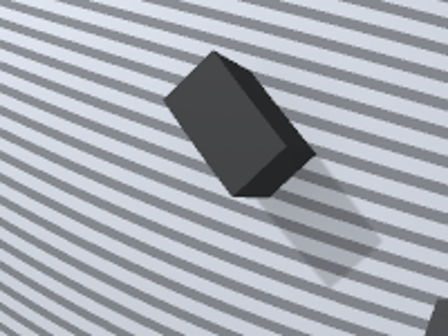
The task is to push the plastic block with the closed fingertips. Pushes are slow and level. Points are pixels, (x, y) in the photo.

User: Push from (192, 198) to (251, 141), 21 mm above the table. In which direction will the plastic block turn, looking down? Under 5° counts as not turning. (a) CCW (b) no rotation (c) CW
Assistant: a
